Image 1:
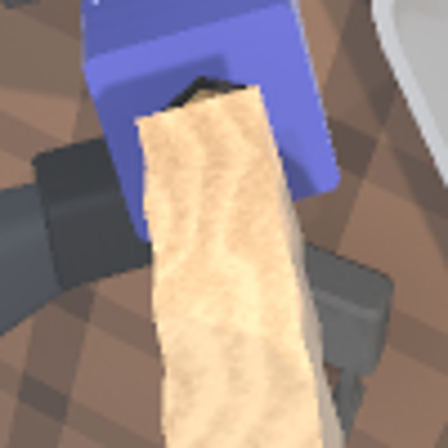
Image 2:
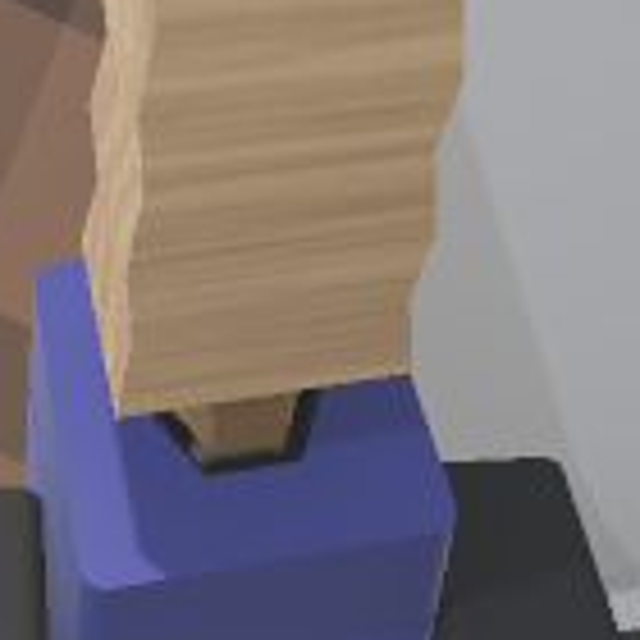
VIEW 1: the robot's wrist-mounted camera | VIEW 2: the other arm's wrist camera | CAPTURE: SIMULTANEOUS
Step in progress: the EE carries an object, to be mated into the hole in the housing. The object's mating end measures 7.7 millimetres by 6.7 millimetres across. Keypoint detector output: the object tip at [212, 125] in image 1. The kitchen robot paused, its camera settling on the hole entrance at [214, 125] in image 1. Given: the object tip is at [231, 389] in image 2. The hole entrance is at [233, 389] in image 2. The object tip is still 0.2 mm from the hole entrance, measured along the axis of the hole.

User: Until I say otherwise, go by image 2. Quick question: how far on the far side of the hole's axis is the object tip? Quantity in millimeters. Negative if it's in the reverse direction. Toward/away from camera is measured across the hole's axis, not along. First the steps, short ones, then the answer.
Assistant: Image 2: leading end at [231, 389], hole at [233, 389]
Image 1: leading end at [212, 125], hole at [214, 125]
Let g be the gap along the axis, d the offset away from image 2's camera, and s the offset to the right in image 2
s ≈ -0.1 mm
In image 2 it looks 0.0 mm out along the axis: 0.58 g + 0.82 d = 0.0
In image 1 it looks -0.1 mm across the axis (right is positive): 0.97 d - 0.22 s = -0.1
Solving: g = 0.2 mm, d = -0.1 mm
Final answer: -0.1

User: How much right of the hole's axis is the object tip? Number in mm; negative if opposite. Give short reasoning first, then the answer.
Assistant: Leading end at [231, 389], hole at [233, 389]
Gap along the axis ≈ 0.2 mm
Pushed straight in, it lands at [231, 391]
Its miss has a component of 1.8 px left
Scale that way ≈ 19.32 px/mm
Offset = 1.8 / 19.32 = 0.1 mm
Final answer: -0.1

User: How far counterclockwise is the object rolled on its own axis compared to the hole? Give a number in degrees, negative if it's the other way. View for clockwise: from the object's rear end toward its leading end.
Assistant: 0
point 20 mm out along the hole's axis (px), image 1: [240, 302]
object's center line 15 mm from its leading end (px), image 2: [255, 187]
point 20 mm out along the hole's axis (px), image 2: [265, 112]
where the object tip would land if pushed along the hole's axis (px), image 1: [212, 124]
